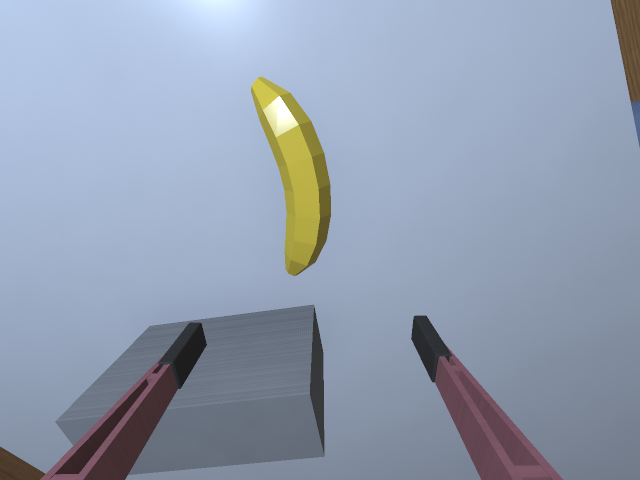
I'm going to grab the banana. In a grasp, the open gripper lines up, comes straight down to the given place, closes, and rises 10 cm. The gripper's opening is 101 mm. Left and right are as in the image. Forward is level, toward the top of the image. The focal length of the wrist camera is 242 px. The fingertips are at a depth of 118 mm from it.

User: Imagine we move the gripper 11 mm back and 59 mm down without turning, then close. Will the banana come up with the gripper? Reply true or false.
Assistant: false

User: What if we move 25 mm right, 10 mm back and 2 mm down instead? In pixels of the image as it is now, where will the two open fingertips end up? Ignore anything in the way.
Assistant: (259, 347) and (458, 341)

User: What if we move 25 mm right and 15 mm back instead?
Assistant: (258, 358) and (458, 352)

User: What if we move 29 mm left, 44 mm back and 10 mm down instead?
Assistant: (174, 382) and (345, 378)

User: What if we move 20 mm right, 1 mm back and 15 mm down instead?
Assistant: (252, 317) and (438, 311)
